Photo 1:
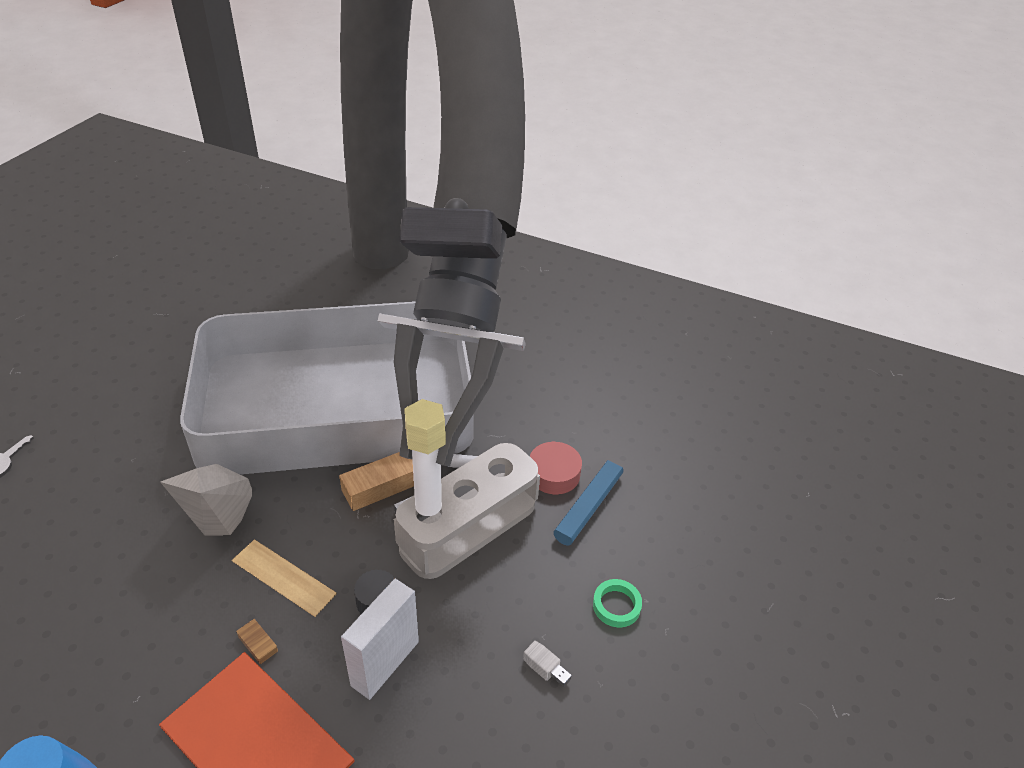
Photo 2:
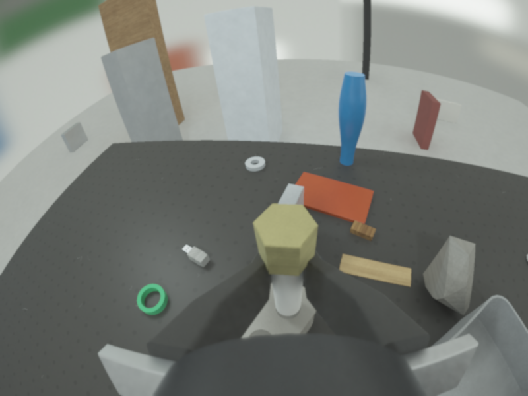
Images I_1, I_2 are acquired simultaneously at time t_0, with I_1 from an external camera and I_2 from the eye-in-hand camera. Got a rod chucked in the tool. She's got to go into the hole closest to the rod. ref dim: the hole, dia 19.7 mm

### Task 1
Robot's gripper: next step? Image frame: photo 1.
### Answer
It's lined up and straight, so slide it straight in.
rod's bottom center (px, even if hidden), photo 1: [428, 506]
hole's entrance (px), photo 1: [428, 512]
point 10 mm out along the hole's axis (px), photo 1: [428, 504]
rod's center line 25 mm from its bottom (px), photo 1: [427, 484]
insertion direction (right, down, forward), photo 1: [-0.04, 0.73, 0.68]
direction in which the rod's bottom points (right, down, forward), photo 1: [-0.04, 0.73, 0.68]
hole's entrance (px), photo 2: [288, 307]
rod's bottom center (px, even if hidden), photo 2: [288, 304]
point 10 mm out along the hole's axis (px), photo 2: [288, 303]
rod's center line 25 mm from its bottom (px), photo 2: [287, 291]
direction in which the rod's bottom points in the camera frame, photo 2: [0.11, 0.72, 0.68]
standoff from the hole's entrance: 7 mm
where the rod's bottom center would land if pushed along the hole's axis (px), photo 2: [288, 307]
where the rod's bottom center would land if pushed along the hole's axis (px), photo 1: [428, 512]
